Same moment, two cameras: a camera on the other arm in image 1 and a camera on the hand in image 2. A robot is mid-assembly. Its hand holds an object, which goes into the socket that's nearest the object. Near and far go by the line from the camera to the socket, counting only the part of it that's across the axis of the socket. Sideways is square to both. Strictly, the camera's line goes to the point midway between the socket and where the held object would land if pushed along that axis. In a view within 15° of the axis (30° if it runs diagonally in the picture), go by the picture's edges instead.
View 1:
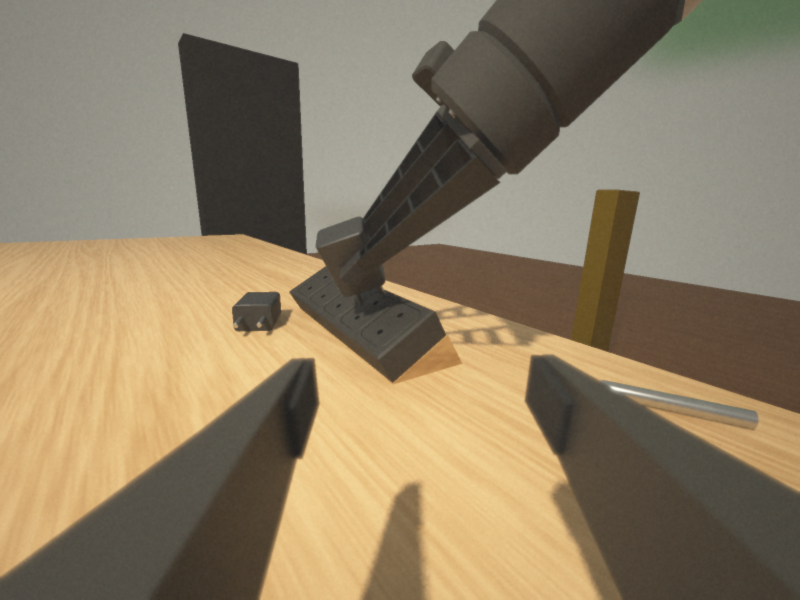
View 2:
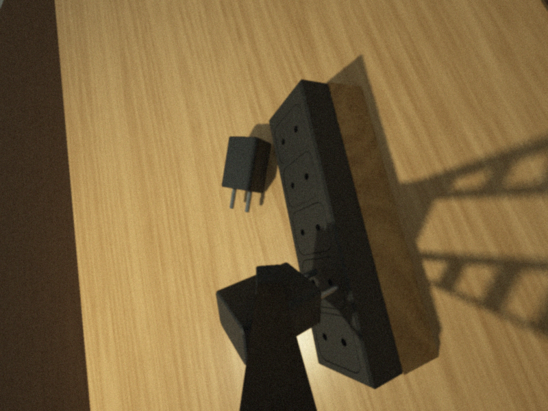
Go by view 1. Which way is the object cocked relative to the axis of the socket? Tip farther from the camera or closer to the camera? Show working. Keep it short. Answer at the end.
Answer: If it were straight, the object would be seen about 62° from end-on
It's seen about 53° from end-on
Its rear end leans 62 - 53 = 9° closer to the camera, so its tip points farther from the camera
So: farther

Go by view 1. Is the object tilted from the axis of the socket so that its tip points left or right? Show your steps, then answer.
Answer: Tip at (372, 300)
50 mm back along its center line: (347, 249)
If it were straight, that would be at (342, 246)
The difference has a component of 3.0 px right
At about 1.41 px/mm, that's 3.0 / 1.41 = 2.1 mm
Its rear end leans asin(2.1 / 50) = 2° that way, so its tip points left
So: left

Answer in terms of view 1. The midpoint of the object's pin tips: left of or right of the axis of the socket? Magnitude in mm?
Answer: right, 8.0 mm

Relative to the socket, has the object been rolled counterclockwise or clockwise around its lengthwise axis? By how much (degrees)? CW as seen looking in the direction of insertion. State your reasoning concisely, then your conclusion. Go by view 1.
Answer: Across its tip, its midline runs from (359, 304) to (386, 295)
Matched to the socket, that would run from (361, 308) to (383, 291)
So it's rolled about 33° clockwise
So: clockwise, 33 deg

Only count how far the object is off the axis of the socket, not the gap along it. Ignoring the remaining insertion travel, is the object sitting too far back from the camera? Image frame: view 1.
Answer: Yes.

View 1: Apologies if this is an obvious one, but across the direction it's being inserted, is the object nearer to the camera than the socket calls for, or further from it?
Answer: further

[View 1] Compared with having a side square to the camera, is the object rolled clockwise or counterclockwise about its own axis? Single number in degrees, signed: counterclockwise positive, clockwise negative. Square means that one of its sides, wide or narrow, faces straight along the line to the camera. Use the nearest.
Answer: -13
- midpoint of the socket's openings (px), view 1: (366, 310)
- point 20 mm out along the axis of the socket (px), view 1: (354, 290)
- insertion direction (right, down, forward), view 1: [0.40, 0.77, 0.50]
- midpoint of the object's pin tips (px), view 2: (326, 278)
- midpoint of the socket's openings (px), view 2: (321, 282)
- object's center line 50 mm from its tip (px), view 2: (256, 313)
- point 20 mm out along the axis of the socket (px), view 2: (295, 289)
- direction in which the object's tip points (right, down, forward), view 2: [0.84, -0.24, 0.49]
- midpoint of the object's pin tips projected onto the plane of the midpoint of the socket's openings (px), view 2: (329, 277)
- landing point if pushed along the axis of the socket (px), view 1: (373, 302)
